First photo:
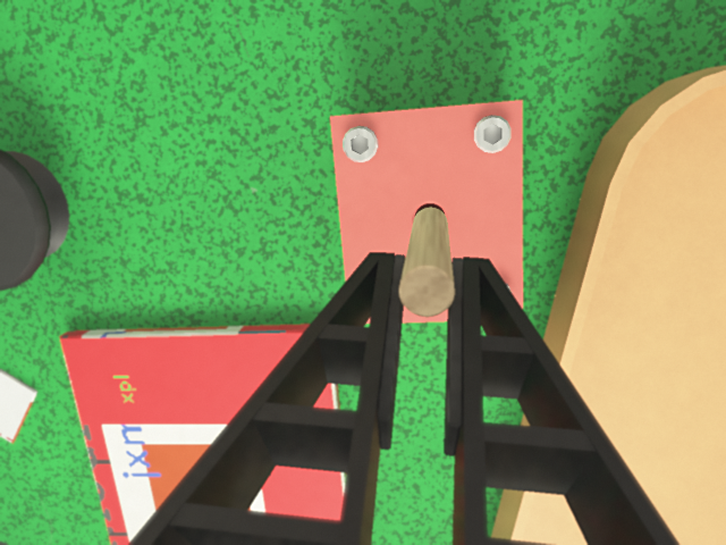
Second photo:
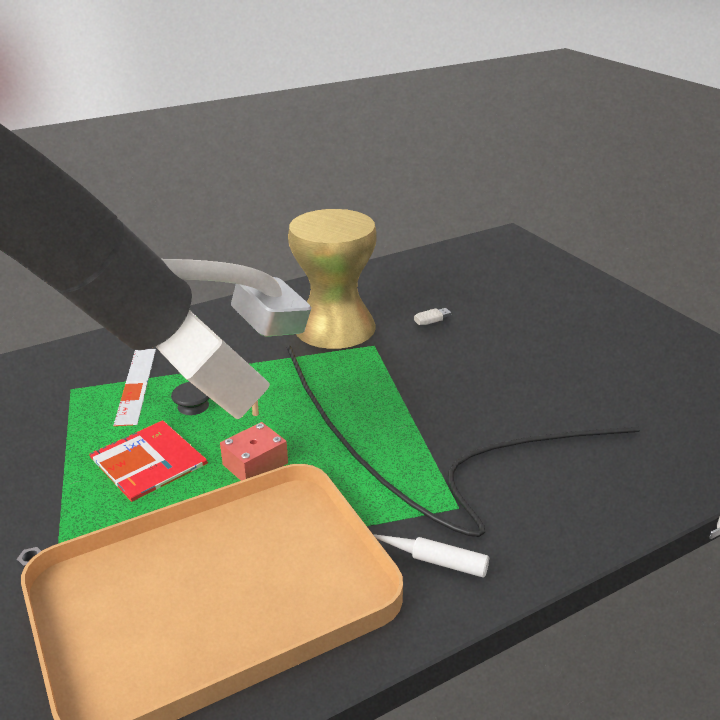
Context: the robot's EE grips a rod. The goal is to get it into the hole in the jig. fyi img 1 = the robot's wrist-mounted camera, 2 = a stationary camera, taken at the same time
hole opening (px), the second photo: (253, 441)
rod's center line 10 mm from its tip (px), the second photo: (254, 404)
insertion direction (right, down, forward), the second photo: [0.01, 0.84, 0.54]
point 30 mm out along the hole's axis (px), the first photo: (427, 258)
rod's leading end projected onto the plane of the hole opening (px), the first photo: (431, 196)
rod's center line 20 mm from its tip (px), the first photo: (428, 259)
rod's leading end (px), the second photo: (255, 414)
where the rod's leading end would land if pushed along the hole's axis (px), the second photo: (258, 439)
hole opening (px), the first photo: (429, 218)
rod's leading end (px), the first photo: (430, 224)
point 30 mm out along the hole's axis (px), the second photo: (250, 412)
